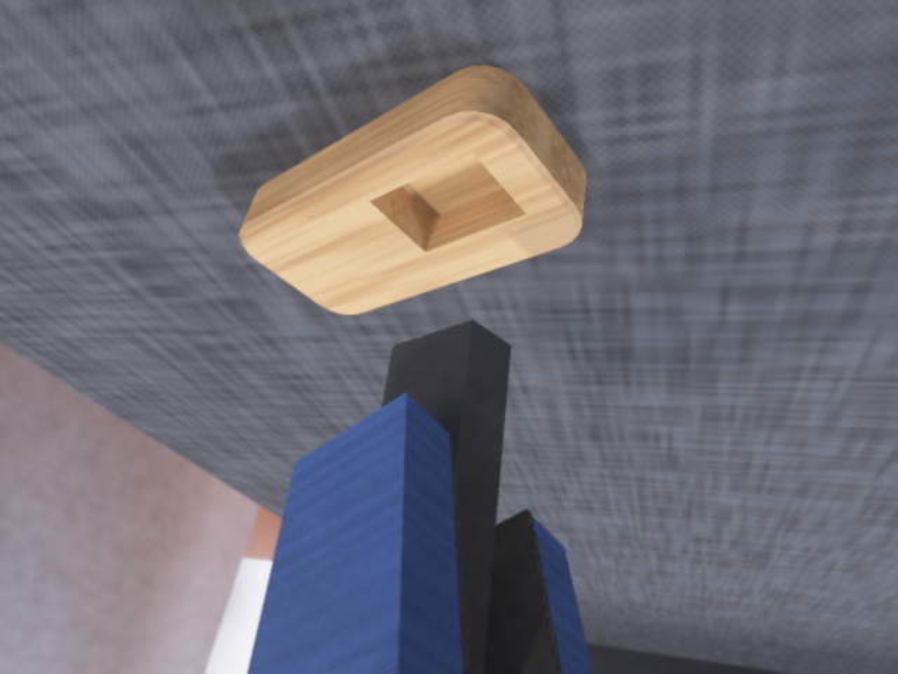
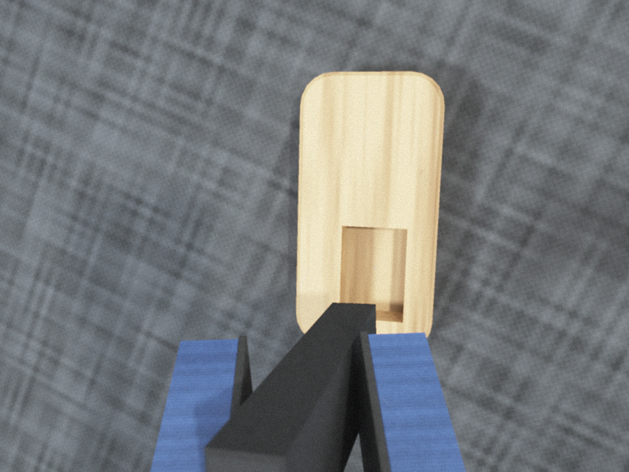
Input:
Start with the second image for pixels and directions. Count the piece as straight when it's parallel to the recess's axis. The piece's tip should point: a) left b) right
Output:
a
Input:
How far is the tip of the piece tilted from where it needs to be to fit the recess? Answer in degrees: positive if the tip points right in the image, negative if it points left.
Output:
+4°
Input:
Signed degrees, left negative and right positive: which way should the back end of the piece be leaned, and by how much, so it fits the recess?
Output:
+4°
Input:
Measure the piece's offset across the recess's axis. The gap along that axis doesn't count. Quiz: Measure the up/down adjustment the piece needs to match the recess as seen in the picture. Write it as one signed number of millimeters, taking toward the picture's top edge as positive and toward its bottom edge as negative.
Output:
+7.5 mm
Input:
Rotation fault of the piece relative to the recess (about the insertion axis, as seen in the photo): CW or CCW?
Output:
CCW
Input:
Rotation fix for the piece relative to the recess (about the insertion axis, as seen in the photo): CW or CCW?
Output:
CW
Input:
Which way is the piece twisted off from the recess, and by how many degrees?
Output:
Counterclockwise, 3°
